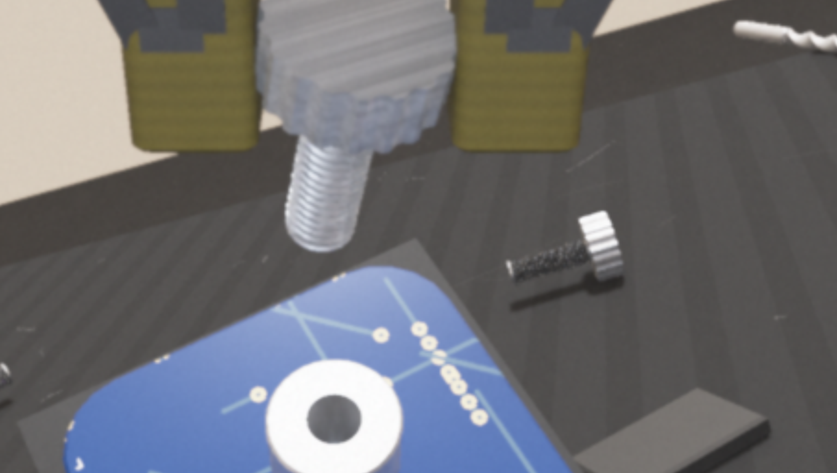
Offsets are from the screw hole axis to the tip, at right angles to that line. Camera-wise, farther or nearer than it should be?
Farther
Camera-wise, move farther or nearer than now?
Nearer
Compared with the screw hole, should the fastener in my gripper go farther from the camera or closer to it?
It should go closer to the camera.
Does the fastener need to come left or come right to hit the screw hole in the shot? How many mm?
Right, 0.7 mm
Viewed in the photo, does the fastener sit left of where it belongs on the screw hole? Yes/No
Yes
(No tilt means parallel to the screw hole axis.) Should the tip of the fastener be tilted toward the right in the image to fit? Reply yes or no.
yes
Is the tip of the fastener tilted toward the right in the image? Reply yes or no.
no
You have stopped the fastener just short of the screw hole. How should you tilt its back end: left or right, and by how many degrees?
Left, 9°
